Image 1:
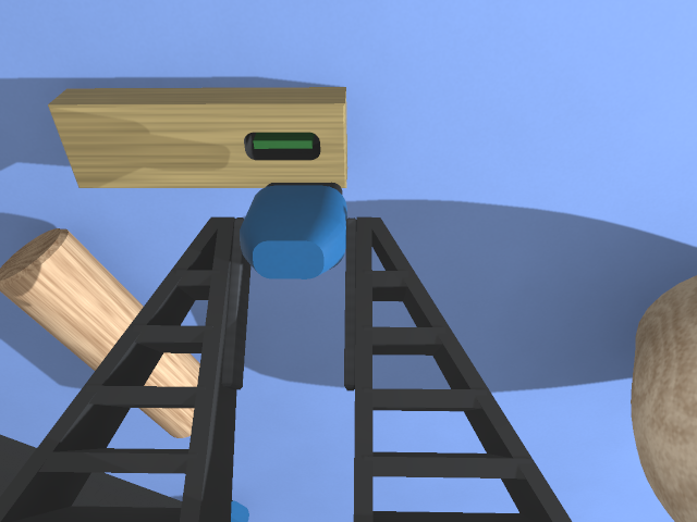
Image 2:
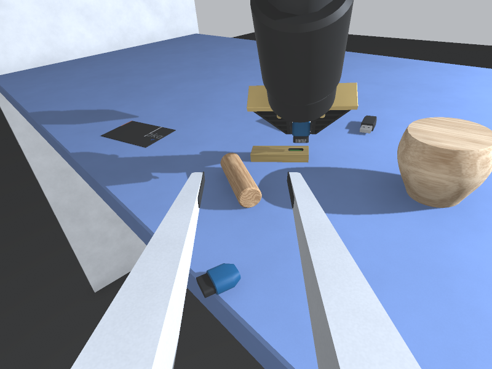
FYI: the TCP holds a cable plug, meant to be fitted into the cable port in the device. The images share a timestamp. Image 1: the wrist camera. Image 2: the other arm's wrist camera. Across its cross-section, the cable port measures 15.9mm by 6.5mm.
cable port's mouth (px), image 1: (282, 146)
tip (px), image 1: (303, 196)
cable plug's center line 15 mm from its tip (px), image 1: (295, 229)
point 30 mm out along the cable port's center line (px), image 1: (260, 228)
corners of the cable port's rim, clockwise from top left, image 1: (242, 132), (319, 132), (321, 160), (246, 160)
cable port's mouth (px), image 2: (295, 149)
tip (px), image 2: (300, 142)
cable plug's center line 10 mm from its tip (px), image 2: (301, 132)
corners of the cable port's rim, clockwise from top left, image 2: (288, 148), (303, 148), (303, 151), (288, 151)
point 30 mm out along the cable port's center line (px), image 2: (295, 122)
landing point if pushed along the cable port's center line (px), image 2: (300, 151)
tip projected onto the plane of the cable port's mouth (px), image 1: (308, 168)
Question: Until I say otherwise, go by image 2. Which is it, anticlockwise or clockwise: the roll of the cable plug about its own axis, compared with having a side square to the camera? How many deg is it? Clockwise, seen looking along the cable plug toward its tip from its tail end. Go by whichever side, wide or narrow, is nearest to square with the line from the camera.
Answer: Can't tell exactly from this view: somewhere between 11° clockwise and 20° anticlockwise. I'd look again from closer, or from another side.
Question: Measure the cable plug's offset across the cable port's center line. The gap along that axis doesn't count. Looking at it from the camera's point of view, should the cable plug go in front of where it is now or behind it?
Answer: behind
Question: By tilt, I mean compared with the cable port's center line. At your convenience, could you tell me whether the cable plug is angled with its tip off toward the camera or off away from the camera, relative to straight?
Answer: Toward
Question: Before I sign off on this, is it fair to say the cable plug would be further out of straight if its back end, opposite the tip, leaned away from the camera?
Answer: Yes
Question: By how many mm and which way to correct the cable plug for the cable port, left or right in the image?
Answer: 5 mm left
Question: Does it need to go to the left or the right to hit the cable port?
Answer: left
